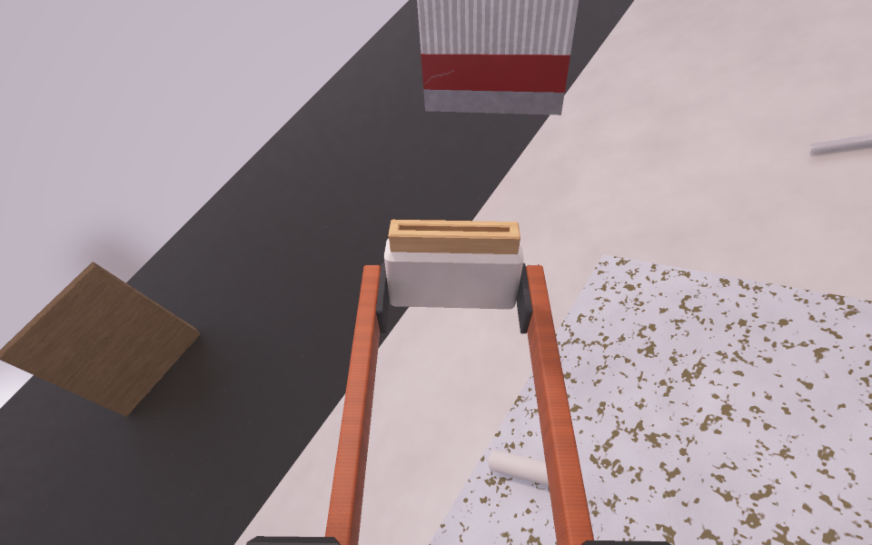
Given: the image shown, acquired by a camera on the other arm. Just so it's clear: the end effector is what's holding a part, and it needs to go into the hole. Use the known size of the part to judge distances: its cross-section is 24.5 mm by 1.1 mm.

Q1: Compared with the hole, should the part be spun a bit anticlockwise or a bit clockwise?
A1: anticlockwise
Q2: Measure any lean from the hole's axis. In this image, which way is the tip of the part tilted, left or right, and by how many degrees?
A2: Right, 2.9 degrees
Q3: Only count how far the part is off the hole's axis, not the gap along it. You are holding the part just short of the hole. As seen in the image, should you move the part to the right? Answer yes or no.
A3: No
